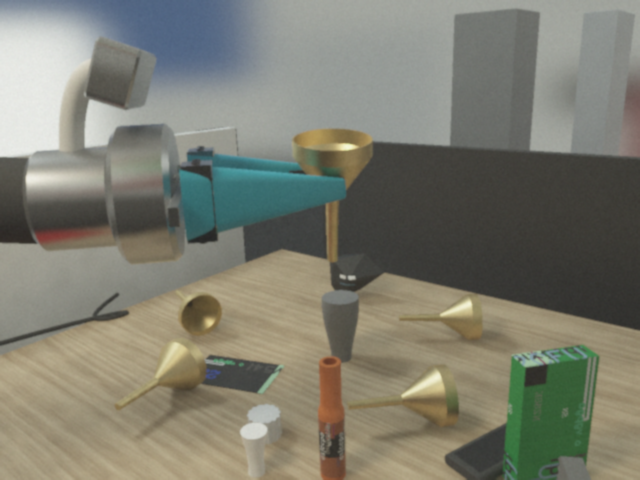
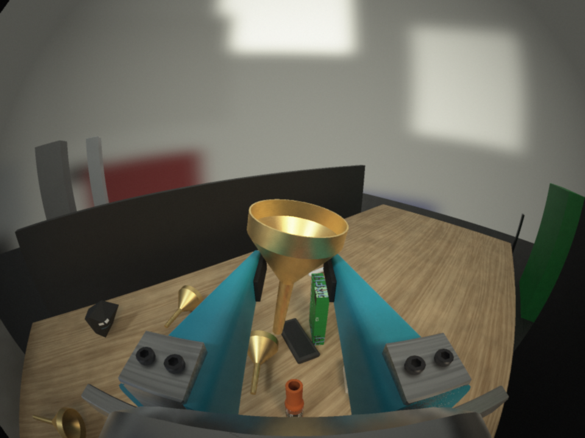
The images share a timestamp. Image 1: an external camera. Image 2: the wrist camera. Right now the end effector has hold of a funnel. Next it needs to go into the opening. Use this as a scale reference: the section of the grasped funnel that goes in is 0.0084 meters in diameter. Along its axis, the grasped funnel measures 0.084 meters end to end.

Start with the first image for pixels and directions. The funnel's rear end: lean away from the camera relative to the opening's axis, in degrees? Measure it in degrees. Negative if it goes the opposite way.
-9
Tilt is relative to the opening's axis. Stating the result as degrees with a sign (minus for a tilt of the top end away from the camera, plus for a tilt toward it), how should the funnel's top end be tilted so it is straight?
-9°
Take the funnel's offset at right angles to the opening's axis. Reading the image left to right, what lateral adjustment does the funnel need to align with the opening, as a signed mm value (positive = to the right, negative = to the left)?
-3.7 mm
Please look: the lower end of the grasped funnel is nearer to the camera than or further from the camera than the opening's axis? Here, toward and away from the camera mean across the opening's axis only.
Further
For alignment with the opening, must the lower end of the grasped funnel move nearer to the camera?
Yes
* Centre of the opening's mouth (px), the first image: (329, 361)
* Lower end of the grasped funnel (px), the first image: (332, 259)
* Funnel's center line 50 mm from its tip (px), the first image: (332, 190)
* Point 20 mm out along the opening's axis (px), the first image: (329, 335)
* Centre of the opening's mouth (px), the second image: (294, 385)
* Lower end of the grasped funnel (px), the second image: (277, 331)
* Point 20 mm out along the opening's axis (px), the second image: (294, 374)
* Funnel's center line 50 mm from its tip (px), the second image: (288, 272)
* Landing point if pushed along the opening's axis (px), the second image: (281, 380)
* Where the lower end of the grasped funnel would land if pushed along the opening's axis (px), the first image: (334, 353)
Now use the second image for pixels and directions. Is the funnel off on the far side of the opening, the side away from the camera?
Yes
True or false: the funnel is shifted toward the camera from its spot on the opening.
False
